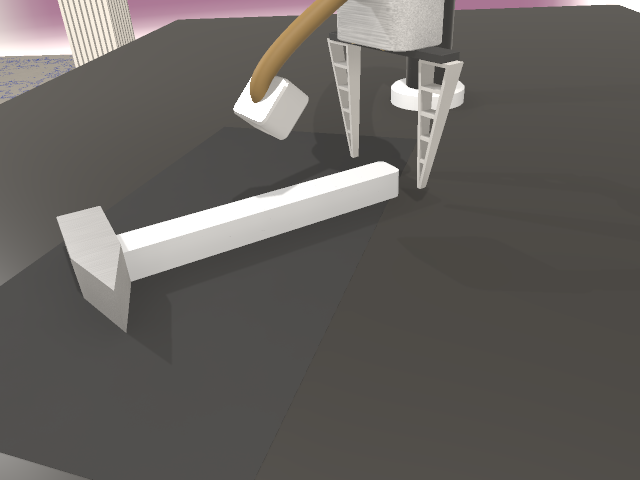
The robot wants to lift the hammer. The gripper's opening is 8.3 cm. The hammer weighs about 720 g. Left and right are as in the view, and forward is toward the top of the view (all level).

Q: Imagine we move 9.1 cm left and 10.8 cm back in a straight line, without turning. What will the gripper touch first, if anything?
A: The hammer
